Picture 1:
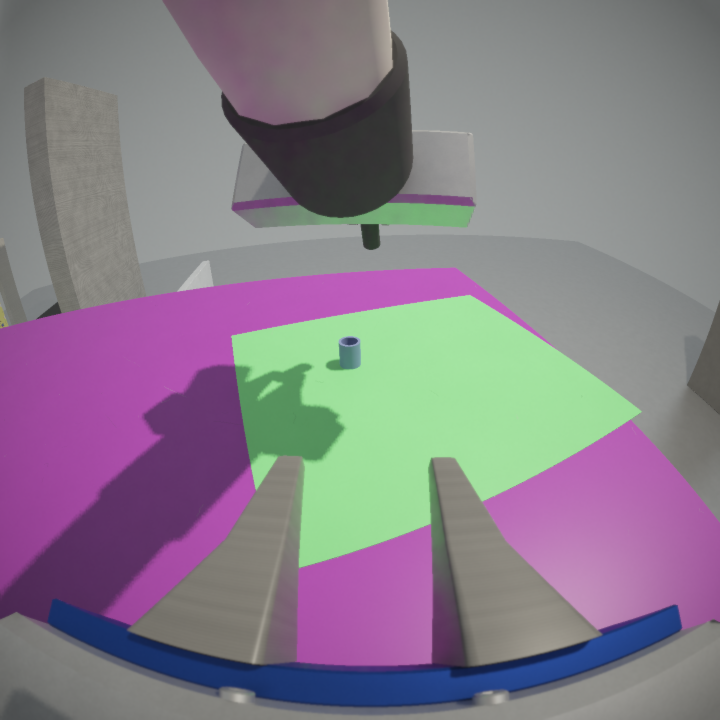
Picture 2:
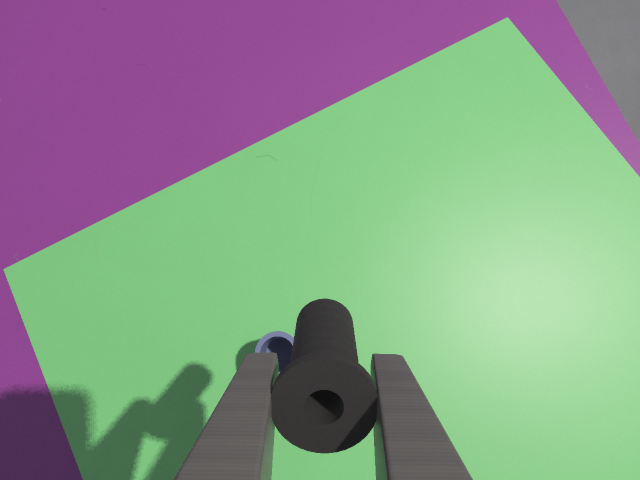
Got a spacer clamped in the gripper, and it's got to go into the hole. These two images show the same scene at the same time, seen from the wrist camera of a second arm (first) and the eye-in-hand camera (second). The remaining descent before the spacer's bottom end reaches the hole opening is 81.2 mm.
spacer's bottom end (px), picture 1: (371, 244)
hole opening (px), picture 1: (349, 341)
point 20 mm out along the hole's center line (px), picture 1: (348, 319)
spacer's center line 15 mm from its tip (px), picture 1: (370, 229)
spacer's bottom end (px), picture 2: (324, 325)
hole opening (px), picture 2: (277, 354)
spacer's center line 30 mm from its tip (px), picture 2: (324, 407)
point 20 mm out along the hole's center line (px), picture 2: (272, 353)
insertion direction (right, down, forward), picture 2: [0.00, 0.26, 0.96]
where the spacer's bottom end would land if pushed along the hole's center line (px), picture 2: (321, 339)
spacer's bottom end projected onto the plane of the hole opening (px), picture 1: (372, 339)

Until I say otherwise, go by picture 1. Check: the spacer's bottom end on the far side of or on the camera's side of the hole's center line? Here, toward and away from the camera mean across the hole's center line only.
far side

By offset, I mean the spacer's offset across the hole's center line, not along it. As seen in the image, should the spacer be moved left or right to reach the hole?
Left

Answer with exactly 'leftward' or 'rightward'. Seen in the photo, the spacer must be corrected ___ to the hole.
leftward

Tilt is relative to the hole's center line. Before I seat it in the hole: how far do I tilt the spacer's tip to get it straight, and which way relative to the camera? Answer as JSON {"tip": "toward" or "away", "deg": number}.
{"tip": "toward", "deg": 29.3}

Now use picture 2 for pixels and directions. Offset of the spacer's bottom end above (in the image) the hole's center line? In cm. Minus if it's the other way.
0.58

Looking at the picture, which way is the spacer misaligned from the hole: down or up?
Up
